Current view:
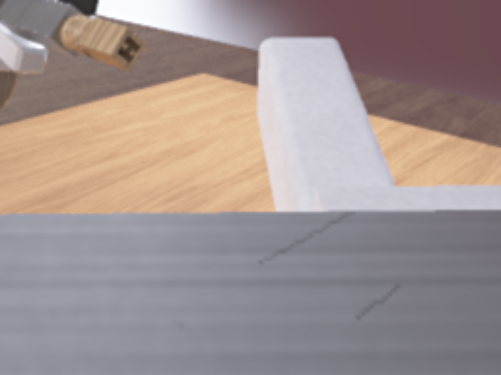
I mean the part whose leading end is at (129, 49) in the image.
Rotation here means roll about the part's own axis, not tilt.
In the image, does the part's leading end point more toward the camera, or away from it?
Toward
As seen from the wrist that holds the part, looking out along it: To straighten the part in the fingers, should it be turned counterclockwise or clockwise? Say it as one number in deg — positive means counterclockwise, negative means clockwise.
-31
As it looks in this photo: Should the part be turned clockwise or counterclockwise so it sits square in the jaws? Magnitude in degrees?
Counterclockwise, 31 degrees
